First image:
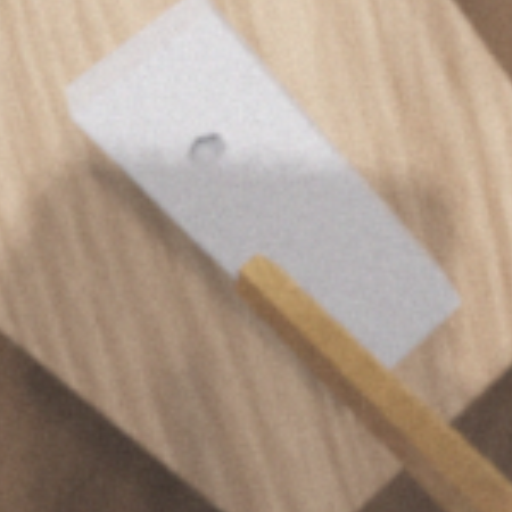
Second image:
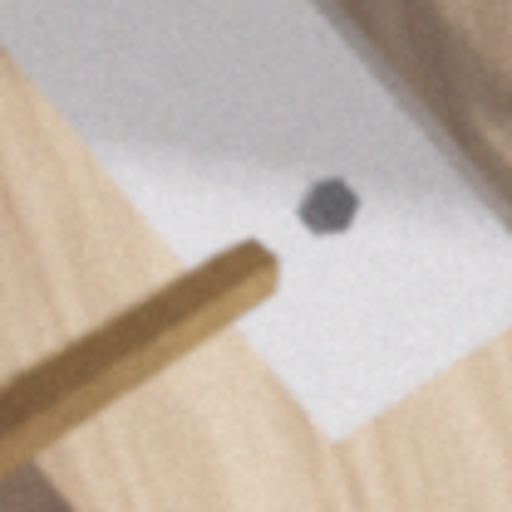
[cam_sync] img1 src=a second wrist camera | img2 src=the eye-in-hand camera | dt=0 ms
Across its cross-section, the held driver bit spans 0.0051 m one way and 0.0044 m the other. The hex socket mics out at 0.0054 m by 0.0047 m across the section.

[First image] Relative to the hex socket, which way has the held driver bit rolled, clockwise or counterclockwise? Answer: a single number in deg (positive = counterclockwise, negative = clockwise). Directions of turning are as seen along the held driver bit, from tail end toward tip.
+14

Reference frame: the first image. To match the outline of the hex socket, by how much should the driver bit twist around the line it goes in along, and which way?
Clockwise, 14°.

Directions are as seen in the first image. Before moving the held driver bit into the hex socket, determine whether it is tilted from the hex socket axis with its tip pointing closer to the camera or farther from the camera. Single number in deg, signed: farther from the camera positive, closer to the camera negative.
+1

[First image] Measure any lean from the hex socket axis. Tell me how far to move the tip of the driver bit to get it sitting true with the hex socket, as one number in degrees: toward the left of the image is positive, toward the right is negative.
-15°

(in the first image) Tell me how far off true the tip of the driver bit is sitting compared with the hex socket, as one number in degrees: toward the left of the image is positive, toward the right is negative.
15°
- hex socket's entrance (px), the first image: [207, 150]
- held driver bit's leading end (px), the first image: [253, 274]
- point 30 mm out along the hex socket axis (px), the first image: [260, 293]
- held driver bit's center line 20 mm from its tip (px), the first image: [346, 367]
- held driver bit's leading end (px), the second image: [251, 269]
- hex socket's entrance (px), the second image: [327, 207]
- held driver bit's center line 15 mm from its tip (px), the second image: [140, 339]
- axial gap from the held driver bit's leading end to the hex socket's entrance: 26.6 mm
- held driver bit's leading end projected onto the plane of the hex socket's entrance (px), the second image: [327, 207]
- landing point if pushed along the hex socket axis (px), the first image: [207, 150]

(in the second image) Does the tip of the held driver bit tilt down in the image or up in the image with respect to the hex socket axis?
up

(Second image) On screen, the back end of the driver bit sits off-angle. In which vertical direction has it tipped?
Down
